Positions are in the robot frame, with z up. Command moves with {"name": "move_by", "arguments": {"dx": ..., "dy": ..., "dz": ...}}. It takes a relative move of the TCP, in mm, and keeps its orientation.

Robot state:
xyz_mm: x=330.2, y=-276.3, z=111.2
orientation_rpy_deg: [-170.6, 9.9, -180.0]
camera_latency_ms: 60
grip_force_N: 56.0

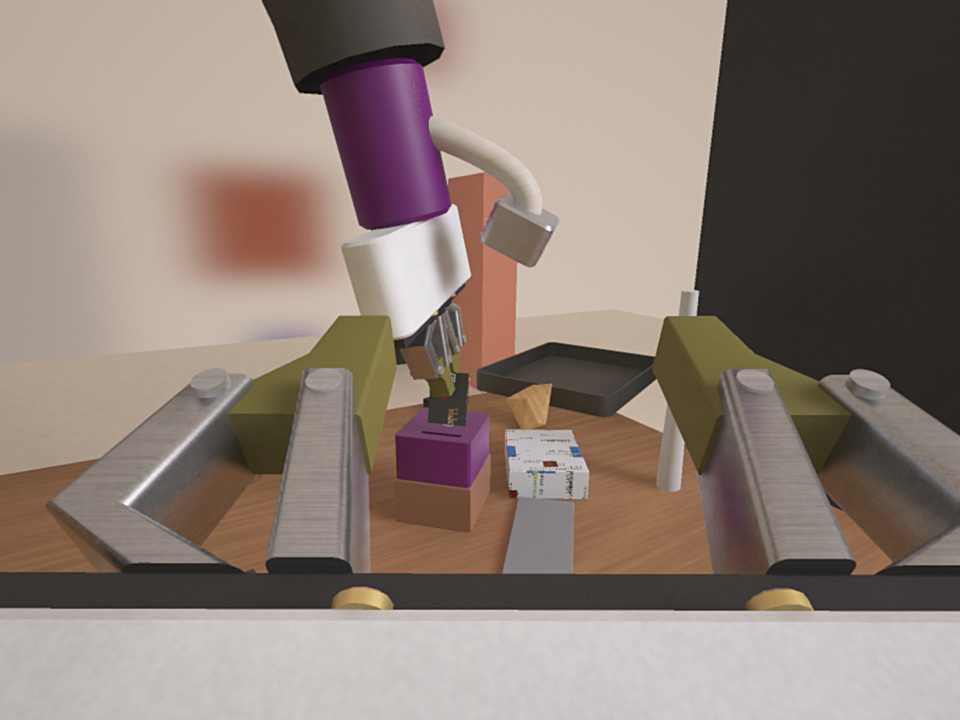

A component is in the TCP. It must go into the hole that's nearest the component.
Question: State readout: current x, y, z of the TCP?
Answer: x=330.2, y=-276.3, z=111.2
